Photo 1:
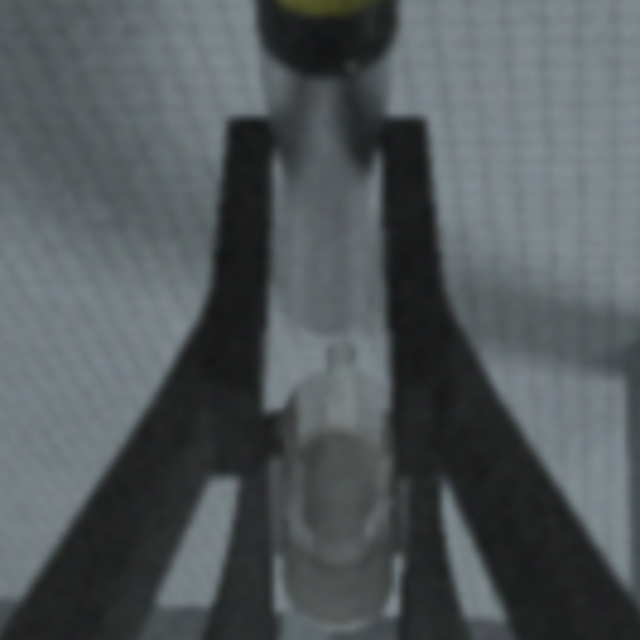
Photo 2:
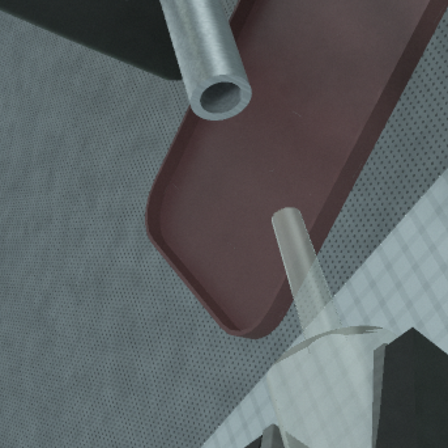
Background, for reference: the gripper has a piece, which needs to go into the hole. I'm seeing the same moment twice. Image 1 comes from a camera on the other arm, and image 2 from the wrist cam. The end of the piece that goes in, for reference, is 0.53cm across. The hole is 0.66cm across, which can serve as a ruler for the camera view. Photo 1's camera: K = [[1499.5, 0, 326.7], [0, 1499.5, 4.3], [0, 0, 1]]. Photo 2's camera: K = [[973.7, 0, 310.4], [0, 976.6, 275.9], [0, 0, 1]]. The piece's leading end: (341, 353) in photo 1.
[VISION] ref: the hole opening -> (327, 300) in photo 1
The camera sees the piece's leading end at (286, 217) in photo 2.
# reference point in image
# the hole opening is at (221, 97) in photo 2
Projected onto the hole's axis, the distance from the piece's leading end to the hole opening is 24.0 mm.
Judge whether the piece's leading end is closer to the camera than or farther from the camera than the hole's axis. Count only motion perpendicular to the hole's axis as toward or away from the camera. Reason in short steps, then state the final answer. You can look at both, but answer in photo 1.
Photo 1: tip at (341, 353), hole at (327, 300)
Photo 2: tip at (286, 217), hole at (221, 97)
Let g be the gap along the axis, d the offset away from photo 1's camera, and s the offset to the right in photo 1
s ≈ 2.0 mm
In photo 1 it looks 7.4 mm out along the axis: 0.44 g - 0.9 d + 0.01 s = 7.4
In photo 2 it looks 18.5 mm out along the axis: 0.73 g + 0.54 d - 0.42 s = 18.5
Solving: g = 23.9 mm, d = 3.5 mm
Answer: farther
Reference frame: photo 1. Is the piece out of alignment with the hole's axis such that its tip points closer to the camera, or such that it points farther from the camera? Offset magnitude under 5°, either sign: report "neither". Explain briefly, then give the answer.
Tip at (341, 353)
50 mm back along its center line: (339, 481)
If it were straight, that would be at (339, 478)
The difference has a component of 2.8 px closer to the camera
At about 5.93 px/mm, that's 2.8 / 5.93 = 0.5 mm
Its rear end leans asin(0.5 / 50) = 1° that way, so its tip points farther from the camera
Answer: neither
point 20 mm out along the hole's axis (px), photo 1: (327, 365)
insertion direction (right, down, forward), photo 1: [0.00, -0.60, -0.80]
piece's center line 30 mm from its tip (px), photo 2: (346, 401)
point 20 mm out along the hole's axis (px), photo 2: (252, 197)
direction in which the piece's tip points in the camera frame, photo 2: [-0.27, -0.80, 0.54]
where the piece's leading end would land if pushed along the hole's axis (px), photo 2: (246, 97)
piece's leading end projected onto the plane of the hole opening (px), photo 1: (343, 275)
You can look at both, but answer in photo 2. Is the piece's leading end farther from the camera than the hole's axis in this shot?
yes
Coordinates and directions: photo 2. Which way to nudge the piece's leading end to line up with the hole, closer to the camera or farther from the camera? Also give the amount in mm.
closer, 1.6 mm
